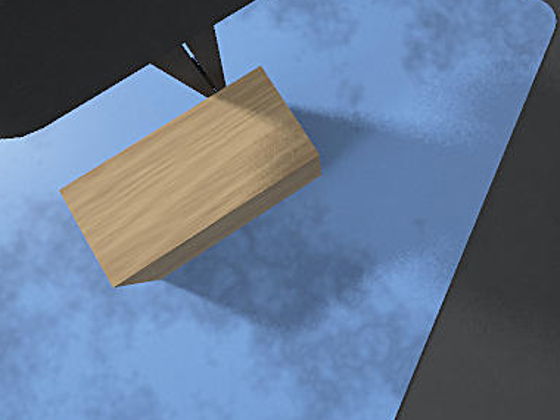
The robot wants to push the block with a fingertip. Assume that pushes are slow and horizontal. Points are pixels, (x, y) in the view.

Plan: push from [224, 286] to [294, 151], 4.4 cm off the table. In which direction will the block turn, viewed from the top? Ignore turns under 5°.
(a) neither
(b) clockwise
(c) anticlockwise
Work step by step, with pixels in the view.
In the view, it goes mostly up.
The center of mass is at [206, 181]. Projected to the push's height, it's at [202, 179].
The push's line passes right of the center of mass.
Pushing up, right of the center of mass, turns it counterclockwise.
Answer: c
